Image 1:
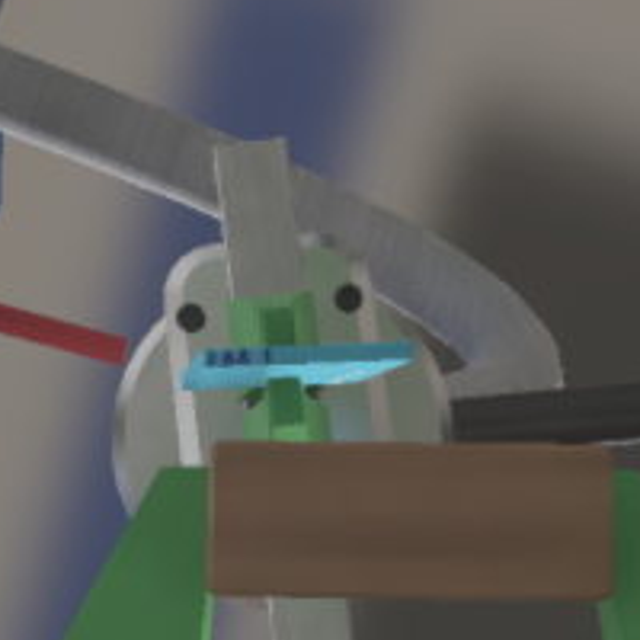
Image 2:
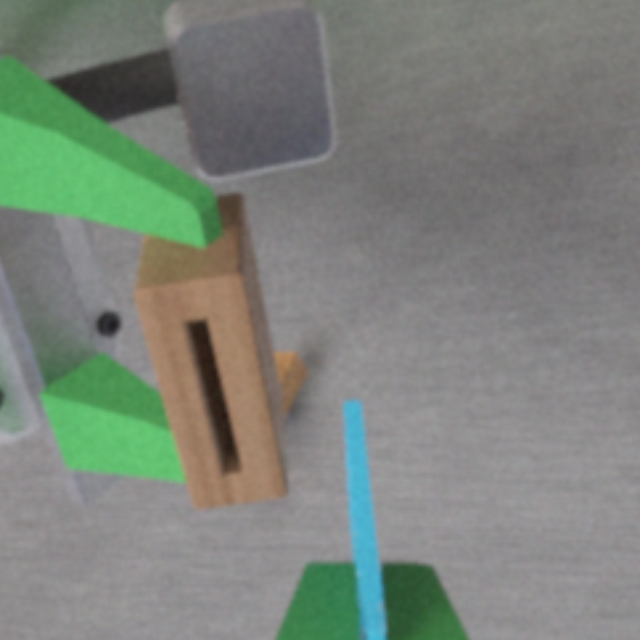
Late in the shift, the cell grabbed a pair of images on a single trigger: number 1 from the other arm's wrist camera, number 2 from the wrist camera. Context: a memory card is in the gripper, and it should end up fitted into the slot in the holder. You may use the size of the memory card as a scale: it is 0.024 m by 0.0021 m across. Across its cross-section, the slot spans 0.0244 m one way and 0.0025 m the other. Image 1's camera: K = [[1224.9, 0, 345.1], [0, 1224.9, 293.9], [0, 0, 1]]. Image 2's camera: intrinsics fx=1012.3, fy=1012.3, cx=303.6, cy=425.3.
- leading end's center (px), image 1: [310, 354]
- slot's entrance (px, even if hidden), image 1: [397, 506]
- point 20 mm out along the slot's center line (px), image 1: [389, 497]
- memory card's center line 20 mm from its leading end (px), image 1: [282, 370]
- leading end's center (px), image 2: [354, 462]
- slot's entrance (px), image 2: [216, 403]
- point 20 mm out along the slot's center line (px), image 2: [213, 505]
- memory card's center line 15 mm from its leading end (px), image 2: [364, 558]
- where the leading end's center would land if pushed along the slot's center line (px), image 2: [351, 442]
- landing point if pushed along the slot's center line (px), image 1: [310, 351]
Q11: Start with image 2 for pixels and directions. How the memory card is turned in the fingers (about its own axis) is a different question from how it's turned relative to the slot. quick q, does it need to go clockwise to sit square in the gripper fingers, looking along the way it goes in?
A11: yes
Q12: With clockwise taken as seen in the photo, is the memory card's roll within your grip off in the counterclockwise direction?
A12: Yes
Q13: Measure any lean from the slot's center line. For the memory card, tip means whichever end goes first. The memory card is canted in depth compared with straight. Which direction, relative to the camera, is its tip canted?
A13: Toward the camera
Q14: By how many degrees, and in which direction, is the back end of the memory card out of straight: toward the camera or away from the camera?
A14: 12°, away from the camera
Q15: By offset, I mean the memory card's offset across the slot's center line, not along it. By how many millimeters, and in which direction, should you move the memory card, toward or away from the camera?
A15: 8 mm toward the camera
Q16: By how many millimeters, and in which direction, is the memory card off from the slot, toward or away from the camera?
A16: 8 mm away from the camera
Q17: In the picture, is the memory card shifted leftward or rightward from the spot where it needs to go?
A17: It's shifted rightward.
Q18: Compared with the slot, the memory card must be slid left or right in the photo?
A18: Left
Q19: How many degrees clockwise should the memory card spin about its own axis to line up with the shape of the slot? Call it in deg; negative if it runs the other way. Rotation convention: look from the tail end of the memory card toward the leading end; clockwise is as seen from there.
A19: -4
